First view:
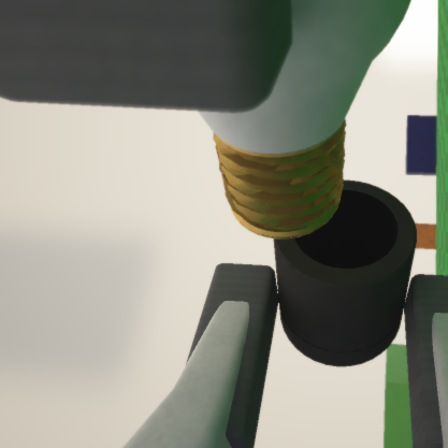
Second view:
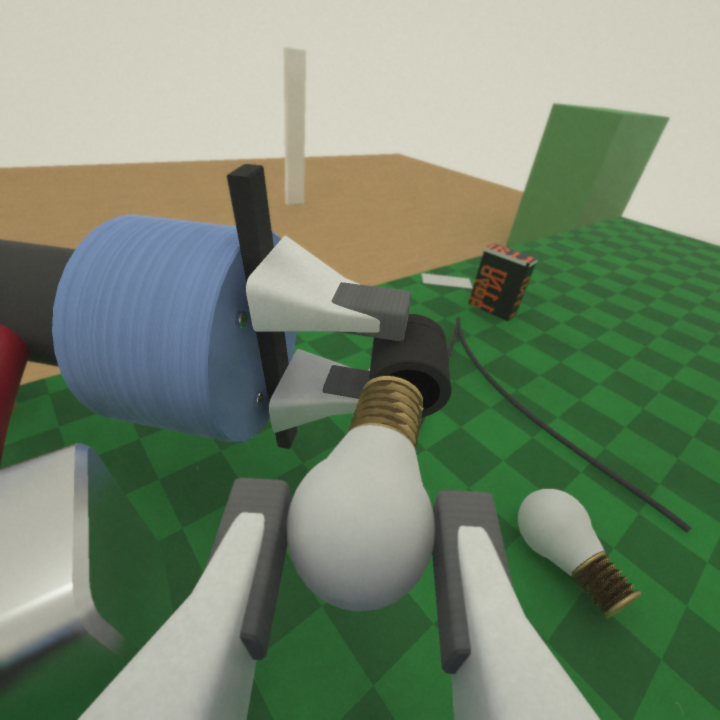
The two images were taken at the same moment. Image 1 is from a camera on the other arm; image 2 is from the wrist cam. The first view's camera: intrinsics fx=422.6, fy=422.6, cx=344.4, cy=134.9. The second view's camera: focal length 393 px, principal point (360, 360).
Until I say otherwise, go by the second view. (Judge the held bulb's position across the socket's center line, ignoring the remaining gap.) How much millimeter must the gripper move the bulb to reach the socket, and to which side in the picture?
4.7 mm to the right

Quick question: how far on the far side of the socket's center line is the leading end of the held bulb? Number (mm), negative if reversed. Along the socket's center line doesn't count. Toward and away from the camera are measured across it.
-9.4

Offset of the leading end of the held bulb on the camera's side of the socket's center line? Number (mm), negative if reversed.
9.4

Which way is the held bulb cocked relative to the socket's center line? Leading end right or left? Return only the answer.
right

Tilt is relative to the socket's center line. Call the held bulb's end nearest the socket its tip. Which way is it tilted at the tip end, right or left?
right
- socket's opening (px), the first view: (345, 225)
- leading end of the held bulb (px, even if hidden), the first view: (286, 193)
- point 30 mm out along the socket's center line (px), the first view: (353, 68)
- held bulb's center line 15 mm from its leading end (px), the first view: (279, 116)
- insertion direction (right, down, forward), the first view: [-0.04, 0.82, 0.57]
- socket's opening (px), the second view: (409, 392)
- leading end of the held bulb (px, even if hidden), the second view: (392, 397)
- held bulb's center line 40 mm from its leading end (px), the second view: (355, 546)
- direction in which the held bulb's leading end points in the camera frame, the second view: [0.24, -0.64, 0.73]
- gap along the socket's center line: 11.6 mm
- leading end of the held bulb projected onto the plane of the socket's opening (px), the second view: (393, 368)
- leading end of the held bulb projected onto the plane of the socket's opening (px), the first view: (289, 246)
